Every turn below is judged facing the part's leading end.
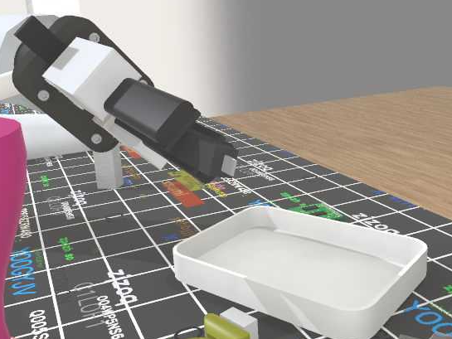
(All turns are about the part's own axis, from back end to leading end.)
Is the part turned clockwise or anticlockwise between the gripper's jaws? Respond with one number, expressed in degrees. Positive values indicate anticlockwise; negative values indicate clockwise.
30.7

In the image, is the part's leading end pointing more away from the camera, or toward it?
Toward

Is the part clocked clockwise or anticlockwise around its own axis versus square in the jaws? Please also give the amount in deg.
30.7° anticlockwise
